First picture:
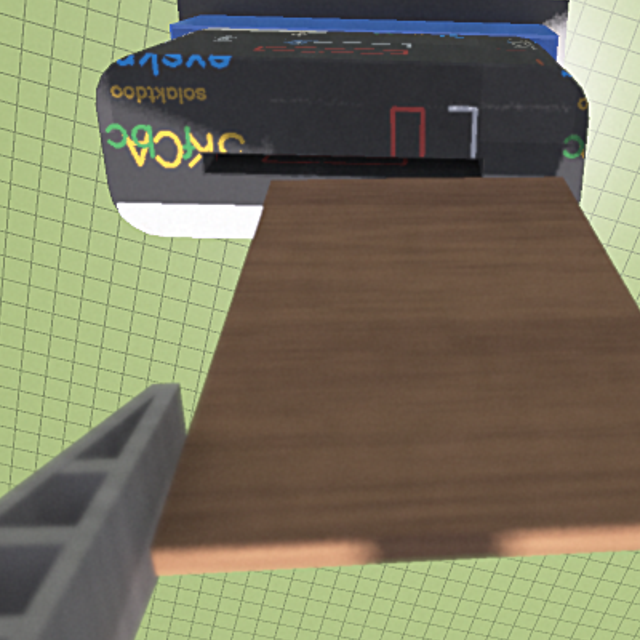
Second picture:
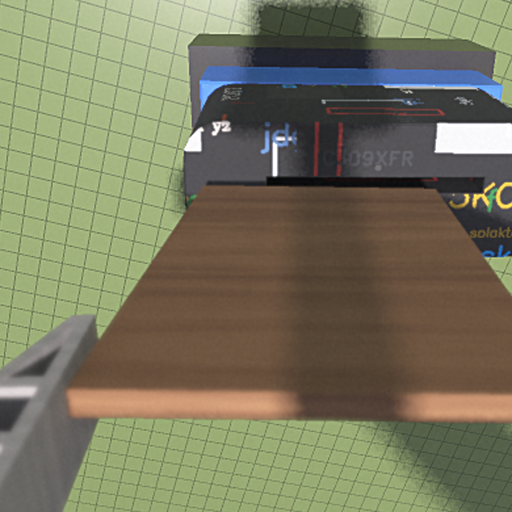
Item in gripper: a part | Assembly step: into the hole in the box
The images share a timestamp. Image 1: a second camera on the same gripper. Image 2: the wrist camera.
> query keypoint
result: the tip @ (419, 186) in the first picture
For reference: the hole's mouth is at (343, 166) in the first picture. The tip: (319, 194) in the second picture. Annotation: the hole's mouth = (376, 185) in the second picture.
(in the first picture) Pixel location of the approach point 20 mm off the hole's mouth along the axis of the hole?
(332, 193)
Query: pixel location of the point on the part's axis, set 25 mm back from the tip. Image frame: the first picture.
(425, 237)
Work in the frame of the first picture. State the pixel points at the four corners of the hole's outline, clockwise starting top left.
(201, 153), (483, 159), (482, 179), (203, 173)
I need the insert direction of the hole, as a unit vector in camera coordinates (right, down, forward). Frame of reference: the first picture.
[-0.01, -0.39, 0.92]
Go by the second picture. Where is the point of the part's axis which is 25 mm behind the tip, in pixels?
(319, 222)
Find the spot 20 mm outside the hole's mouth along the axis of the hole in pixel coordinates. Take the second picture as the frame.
(388, 211)
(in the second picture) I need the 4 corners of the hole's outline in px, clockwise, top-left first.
(266, 177), (484, 177), (482, 193), (266, 192)
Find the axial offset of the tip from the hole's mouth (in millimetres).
10.4
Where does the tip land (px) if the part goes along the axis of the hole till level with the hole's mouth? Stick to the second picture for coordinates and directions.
(316, 181)
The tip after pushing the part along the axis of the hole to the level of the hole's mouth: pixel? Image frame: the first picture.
(420, 173)
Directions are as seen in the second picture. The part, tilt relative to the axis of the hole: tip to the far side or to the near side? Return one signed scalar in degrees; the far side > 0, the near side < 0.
6
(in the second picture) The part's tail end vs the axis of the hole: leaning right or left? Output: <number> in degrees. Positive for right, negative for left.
-2
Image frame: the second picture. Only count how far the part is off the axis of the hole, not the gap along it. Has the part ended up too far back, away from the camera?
No
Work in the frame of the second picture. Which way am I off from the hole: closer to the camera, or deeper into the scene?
Closer to the camera.
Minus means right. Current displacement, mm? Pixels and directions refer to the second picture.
16.3 mm
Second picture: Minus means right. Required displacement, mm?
-16.3 mm
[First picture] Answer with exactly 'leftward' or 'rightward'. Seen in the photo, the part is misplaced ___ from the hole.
rightward
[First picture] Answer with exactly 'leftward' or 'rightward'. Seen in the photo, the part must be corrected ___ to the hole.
leftward
